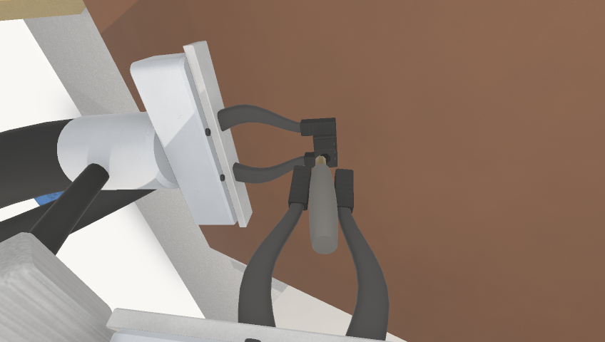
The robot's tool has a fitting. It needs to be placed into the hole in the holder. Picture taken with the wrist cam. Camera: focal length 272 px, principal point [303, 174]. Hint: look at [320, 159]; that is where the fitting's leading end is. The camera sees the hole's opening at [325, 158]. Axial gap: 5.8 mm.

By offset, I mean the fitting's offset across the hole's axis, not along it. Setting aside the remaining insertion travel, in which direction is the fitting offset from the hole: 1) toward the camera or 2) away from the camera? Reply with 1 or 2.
1
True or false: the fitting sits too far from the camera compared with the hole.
False
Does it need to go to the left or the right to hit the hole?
right
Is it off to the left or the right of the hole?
left
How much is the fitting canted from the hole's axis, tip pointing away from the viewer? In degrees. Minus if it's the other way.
1.4
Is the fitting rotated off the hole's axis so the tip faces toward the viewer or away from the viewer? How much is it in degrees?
away, 1.4°
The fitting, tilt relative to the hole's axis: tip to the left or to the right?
left
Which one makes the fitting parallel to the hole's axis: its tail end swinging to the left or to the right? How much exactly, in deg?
left, 2.8°
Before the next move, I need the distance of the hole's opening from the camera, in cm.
16.0 cm
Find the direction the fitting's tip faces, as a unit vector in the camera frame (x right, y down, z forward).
[0.03, -0.52, 0.85]
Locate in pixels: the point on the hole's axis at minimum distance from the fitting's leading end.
[324, 163]
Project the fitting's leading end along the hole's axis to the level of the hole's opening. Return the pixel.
[320, 155]
